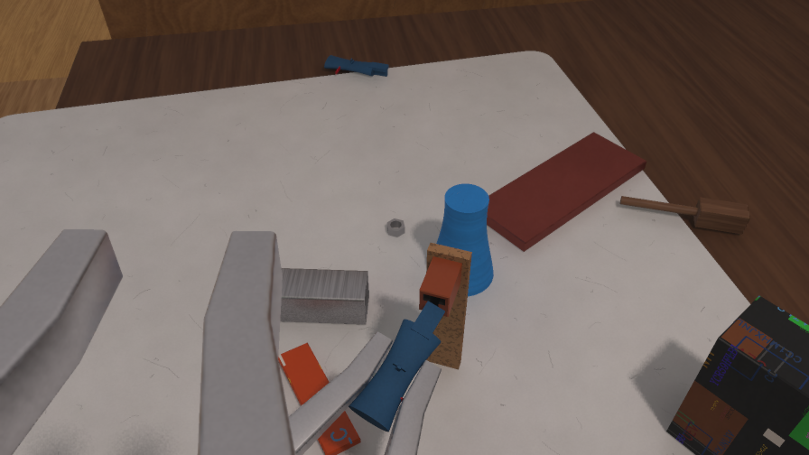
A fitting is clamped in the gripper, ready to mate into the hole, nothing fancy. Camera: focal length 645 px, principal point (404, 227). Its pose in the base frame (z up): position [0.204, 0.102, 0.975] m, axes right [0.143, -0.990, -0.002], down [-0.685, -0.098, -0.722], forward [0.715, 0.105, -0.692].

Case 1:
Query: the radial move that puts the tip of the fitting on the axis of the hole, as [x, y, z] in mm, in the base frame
[0.2, 0.9, 1.6]
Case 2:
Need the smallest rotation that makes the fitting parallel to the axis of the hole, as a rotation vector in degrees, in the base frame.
[2, 10, 12]
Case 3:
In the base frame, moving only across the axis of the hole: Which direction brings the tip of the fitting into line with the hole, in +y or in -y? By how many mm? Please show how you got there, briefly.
Move right ≈ -1.2 mm, along [-0.17, -0.96, -0.20]
Move away from the camera ≈ -1.4 mm, along [0.04, 0.20, -0.98]
y: -1.2 × -0.96 + -1.4 × 0.2 = 0.9 mm
Answer: +y, 0.9 mm
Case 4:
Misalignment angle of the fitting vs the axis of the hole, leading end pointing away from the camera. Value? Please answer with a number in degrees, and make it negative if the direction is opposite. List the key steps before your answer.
If it were straight, the fitting would be seen about 52° from end-on
It's seen about 65° from end-on
Its back end leans 65 - 52 = 13° away from the camera, so its leading end points towards the camera
Answer: -13
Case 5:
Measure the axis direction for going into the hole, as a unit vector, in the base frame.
[0.98, -0.18, 0.00]
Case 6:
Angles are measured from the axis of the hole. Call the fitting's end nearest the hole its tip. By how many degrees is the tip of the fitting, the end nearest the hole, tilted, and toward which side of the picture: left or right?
9° to the right
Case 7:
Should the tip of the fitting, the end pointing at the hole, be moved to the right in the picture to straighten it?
No
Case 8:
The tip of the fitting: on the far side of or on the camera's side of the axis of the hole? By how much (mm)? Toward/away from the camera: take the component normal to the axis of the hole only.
far side, 1.4 mm
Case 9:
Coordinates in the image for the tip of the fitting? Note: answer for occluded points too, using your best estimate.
(434, 309)
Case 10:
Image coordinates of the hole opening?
(433, 304)
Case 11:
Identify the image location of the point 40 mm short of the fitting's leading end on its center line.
(381, 397)
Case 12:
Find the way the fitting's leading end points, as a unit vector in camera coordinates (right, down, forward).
[0.50, -0.72, 0.49]
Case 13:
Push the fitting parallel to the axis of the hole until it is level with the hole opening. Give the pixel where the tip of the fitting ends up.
(435, 307)
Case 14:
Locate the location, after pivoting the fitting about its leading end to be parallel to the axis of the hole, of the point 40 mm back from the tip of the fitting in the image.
(401, 396)
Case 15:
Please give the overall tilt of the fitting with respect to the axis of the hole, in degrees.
16°
